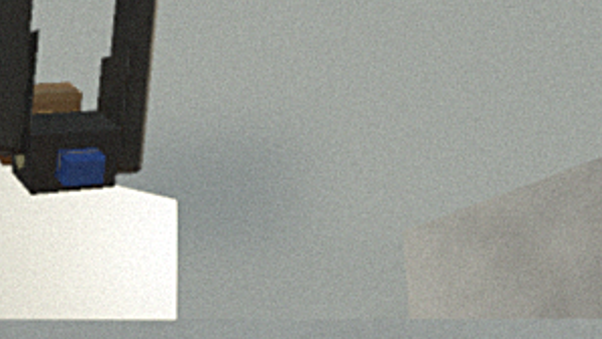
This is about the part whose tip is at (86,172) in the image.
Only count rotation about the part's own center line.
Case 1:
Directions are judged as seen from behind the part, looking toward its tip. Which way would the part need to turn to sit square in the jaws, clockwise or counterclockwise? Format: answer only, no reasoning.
counterclockwise

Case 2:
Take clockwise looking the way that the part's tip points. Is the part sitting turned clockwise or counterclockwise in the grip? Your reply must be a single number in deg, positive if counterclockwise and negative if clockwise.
-14

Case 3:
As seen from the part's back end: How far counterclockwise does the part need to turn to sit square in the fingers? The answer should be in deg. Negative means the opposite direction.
14

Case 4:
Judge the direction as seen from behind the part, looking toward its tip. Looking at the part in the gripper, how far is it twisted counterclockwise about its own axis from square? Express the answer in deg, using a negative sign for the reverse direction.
-14
